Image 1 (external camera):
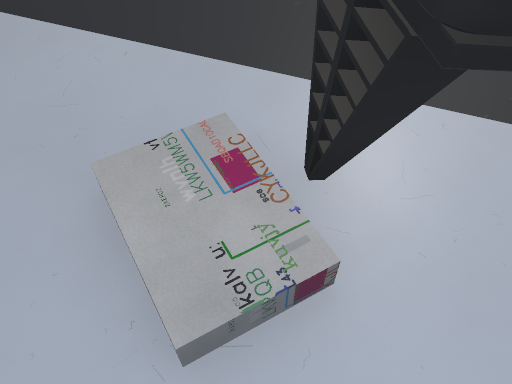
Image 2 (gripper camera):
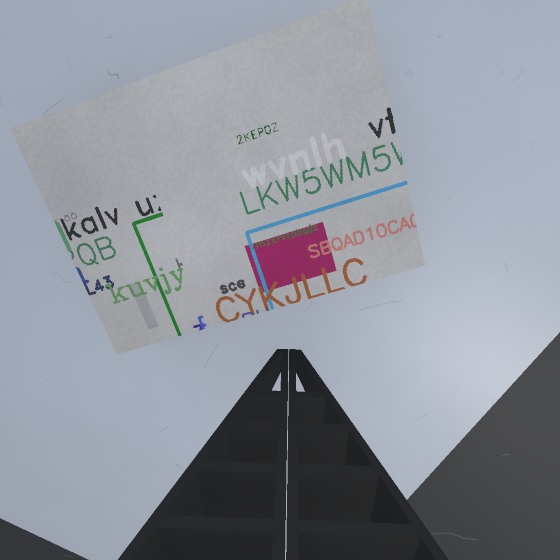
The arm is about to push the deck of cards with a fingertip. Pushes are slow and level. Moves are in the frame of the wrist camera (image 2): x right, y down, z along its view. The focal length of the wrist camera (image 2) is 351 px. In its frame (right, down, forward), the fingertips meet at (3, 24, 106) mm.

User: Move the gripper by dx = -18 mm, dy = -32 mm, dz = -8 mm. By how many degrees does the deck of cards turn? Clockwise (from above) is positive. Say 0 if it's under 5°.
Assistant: 15

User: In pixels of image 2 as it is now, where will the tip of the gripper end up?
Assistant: (225, 249)
